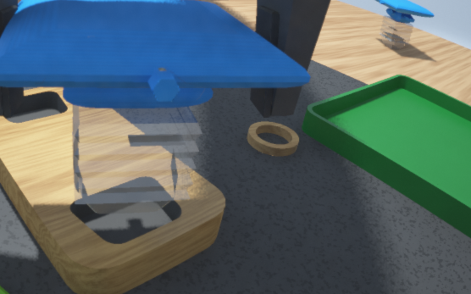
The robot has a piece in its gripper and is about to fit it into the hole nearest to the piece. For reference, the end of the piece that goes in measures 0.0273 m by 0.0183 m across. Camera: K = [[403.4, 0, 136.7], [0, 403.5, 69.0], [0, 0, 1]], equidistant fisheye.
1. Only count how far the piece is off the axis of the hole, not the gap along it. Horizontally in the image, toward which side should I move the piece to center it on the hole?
The right.
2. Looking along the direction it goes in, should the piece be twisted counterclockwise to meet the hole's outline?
Yes.
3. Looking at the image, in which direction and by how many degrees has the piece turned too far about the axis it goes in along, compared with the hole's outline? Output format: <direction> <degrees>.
clockwise 27
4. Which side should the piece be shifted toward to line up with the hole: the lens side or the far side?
the far side
